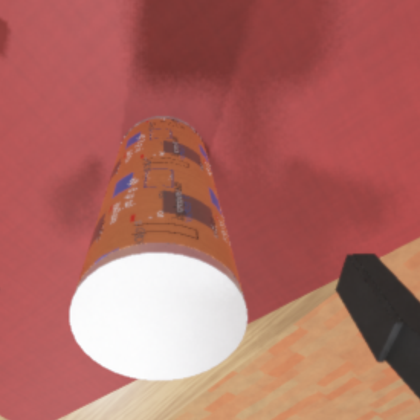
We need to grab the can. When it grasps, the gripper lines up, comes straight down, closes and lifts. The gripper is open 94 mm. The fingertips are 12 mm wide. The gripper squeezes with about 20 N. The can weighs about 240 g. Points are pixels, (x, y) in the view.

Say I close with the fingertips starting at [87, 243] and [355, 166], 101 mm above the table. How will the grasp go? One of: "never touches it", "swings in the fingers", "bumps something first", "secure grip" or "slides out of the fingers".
bumps something first
